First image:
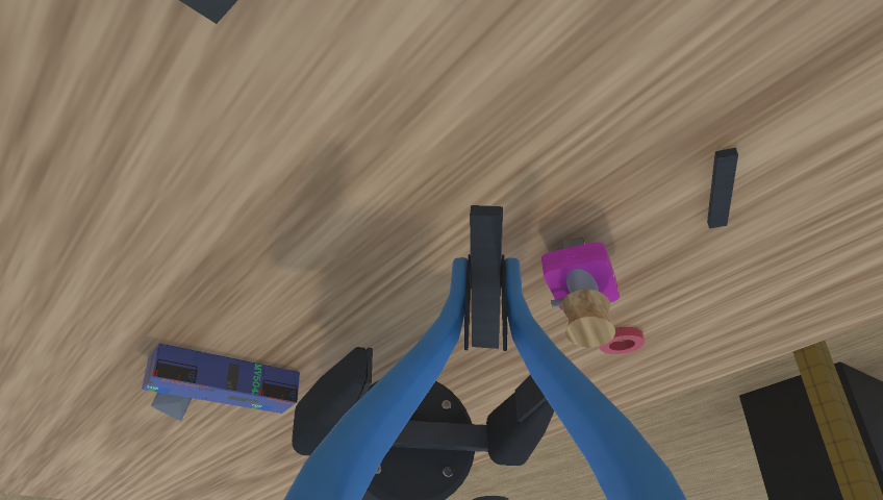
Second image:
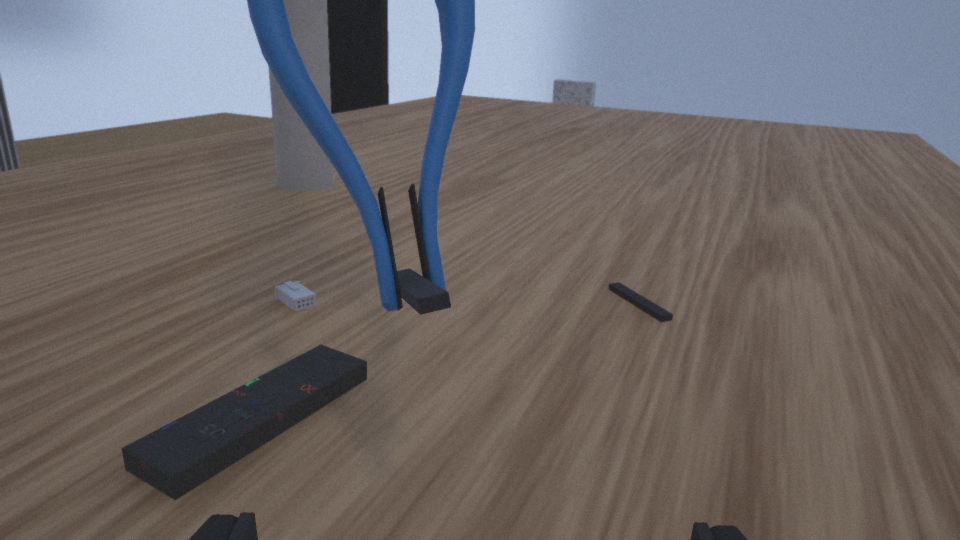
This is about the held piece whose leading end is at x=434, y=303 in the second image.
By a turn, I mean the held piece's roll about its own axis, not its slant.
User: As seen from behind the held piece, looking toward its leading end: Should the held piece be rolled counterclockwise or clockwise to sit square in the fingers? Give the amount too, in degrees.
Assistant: Counterclockwise, 4.1°
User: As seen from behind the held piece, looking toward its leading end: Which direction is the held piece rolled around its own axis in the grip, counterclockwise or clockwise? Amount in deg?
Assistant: Clockwise, 4.1°
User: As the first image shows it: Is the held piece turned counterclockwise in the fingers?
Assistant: No
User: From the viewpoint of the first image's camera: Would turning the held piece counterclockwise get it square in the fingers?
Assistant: Yes
